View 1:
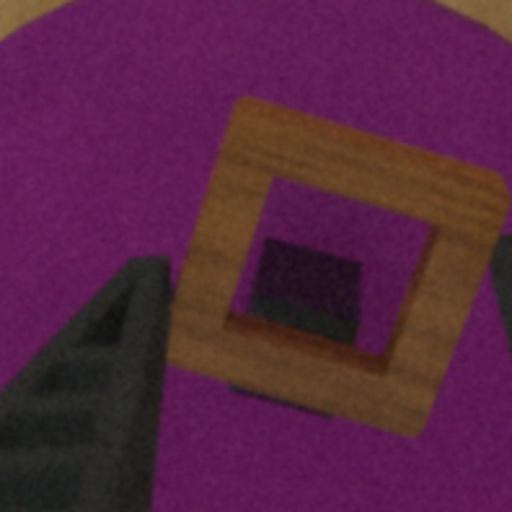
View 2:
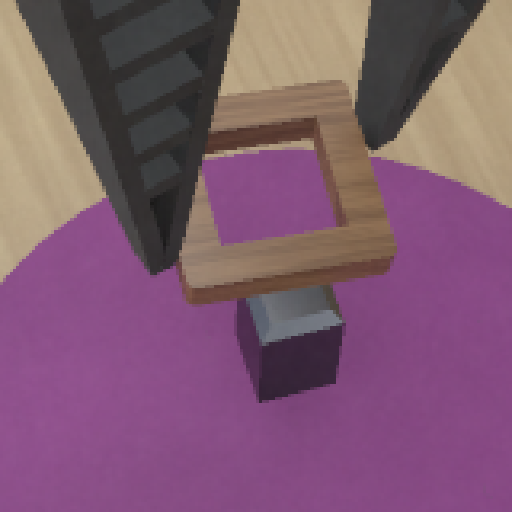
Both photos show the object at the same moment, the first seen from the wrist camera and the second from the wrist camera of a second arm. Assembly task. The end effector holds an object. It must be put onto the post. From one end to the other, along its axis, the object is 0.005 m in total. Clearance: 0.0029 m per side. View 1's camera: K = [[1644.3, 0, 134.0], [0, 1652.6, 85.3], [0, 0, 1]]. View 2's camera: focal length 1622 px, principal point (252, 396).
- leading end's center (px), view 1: (328, 258)
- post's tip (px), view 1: (293, 363)
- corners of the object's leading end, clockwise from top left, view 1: (237, 91), (508, 174), (414, 415), (157, 337)
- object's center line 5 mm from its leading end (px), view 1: (329, 277)
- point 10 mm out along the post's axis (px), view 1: (289, 402)
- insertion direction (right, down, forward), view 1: [0.14, -0.24, 0.96]
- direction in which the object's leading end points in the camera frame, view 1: [0.08, -0.29, 0.95]
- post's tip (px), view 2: (291, 290)
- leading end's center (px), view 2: (265, 200)
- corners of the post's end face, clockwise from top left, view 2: (252, 272), (311, 257), (330, 309), (270, 324)
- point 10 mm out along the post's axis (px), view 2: (294, 254)
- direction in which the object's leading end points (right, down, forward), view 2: [-0.09, 0.41, 0.91]
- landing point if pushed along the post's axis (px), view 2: (265, 209)
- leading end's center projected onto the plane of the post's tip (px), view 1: (328, 250)
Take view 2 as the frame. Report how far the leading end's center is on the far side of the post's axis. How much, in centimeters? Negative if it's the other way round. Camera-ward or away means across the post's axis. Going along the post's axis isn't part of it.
1.30
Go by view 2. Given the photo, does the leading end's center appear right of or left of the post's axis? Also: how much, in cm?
left, 0.45 cm
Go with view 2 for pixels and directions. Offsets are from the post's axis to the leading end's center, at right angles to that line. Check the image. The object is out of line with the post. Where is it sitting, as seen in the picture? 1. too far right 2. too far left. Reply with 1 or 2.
2
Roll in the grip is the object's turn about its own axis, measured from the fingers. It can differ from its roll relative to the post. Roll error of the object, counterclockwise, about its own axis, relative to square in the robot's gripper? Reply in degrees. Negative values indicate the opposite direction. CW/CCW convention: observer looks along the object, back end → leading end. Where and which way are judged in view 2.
-22
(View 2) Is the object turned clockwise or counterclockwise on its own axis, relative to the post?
clockwise
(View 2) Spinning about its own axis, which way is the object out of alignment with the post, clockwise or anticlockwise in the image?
It's out clockwise.
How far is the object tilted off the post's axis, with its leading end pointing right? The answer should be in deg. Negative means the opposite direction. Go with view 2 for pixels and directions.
-4
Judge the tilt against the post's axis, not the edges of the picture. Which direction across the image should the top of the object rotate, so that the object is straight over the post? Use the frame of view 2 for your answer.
Left
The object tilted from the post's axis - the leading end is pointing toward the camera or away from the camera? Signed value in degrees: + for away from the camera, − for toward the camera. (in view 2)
1
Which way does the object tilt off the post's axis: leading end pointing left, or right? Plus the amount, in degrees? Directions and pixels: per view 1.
left, 3 degrees
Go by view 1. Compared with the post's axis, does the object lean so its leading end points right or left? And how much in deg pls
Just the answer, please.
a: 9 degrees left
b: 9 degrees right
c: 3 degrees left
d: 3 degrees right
c
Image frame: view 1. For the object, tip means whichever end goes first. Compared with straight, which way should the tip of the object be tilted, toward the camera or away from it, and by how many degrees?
Away from the camera, 3°
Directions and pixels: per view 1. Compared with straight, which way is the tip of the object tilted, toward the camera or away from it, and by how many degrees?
Toward the camera, 3°
